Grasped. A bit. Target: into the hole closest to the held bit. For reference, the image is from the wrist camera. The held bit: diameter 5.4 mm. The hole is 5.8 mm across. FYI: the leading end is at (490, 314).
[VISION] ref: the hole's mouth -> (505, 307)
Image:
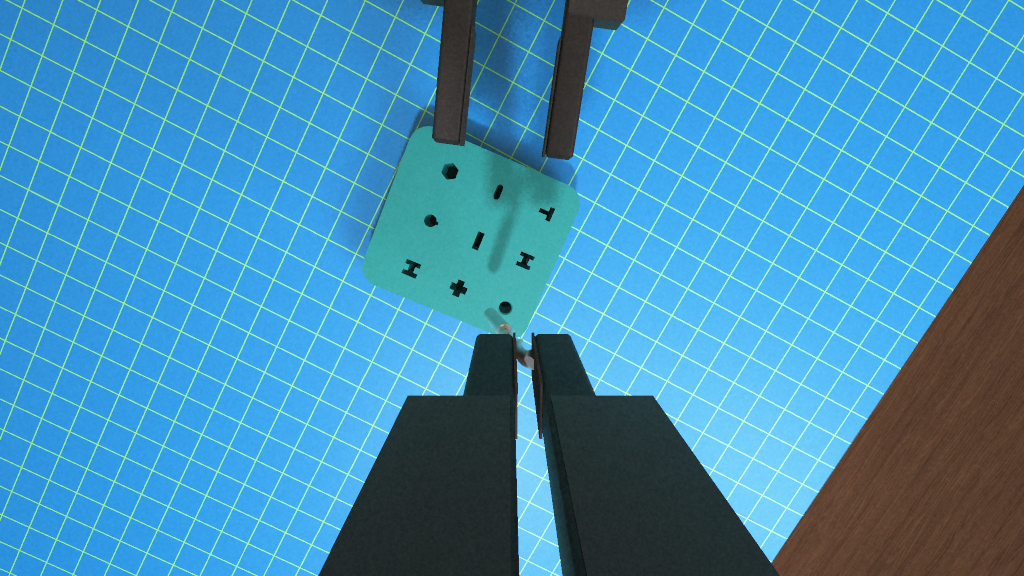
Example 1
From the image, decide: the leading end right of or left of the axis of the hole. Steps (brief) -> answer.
Leading end at (490, 314), hole at (505, 307)
Gap along the axis ≈ 27.1 mm
Pushed straight in, it lands at (492, 302)
Its miss has a component of 12.7 px left
Scale that way ≈ 2.16 px/mm
Offset = 12.7 / 2.16 = 5.9 mm
So: left
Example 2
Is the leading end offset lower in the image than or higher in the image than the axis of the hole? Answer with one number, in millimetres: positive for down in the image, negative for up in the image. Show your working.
Leading end at (490, 314), hole at (505, 307)
Gap along the axis ≈ 27.1 mm
Pushed straight in, it lands at (492, 302)
Its miss has a component of 5.4 px up in the image
Scale that way ≈ 2.13 px/mm
Offset = 5.4 / 2.13 = 2.5 mm
So: -2.5
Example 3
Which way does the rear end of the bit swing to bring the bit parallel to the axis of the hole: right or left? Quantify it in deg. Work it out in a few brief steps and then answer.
Leading end at (490, 314)
50 mm back along its center line: (515, 343)
If it were straight, that would be at (484, 345)
The difference has a component of 30.5 px right
At about 3.13 px/mm, that's 30.5 / 3.13 = 9.7 mm
Its rear end leans asin(9.7 / 50) = 11° that way, so its leading end points left
So: left, 11°
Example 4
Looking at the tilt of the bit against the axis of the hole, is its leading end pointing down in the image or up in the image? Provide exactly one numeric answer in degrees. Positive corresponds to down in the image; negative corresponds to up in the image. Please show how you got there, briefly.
Leading end at (490, 314)
50 mm back along its center line: (515, 343)
If it were straight, that would be at (484, 345)
The difference has a component of 1.2 px up in the image
At about 3.04 px/mm, that's 1.2 / 3.04 = 0.4 mm
Its rear end leans asin(0.4 / 50) = 0° that way
So: 0
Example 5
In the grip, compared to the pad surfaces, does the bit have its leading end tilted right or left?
left
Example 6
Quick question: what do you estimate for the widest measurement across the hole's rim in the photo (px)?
13 px
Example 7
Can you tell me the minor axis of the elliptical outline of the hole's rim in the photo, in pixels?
12 px
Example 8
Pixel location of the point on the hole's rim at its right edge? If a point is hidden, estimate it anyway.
(511, 307)
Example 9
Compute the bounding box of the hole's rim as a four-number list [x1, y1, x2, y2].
[498, 301, 511, 313]
